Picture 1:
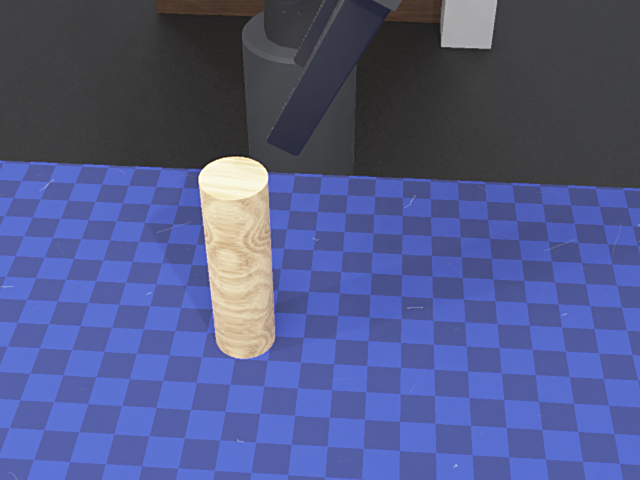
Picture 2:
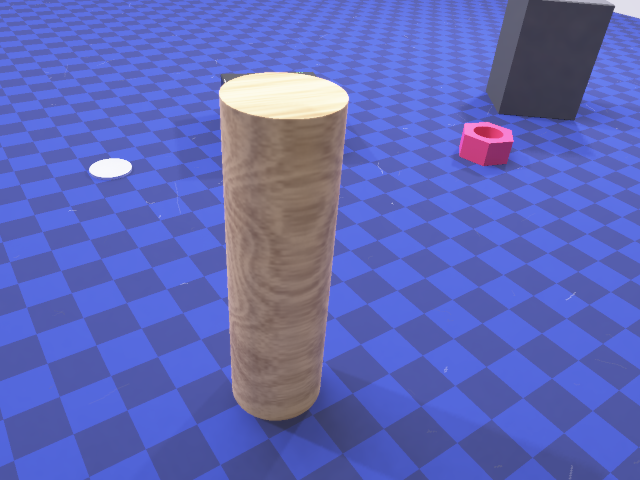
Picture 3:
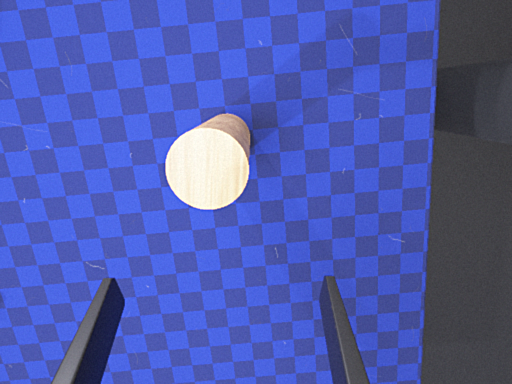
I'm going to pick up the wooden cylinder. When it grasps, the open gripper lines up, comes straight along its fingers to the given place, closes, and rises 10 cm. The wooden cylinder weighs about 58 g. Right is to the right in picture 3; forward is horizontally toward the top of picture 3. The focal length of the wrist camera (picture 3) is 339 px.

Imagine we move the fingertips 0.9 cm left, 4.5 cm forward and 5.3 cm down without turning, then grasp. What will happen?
It's held firmly, and lifts cleanly.

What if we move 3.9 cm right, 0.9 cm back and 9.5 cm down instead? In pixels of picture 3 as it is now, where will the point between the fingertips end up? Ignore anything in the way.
(301, 213)

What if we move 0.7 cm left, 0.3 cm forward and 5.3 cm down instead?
(215, 220)
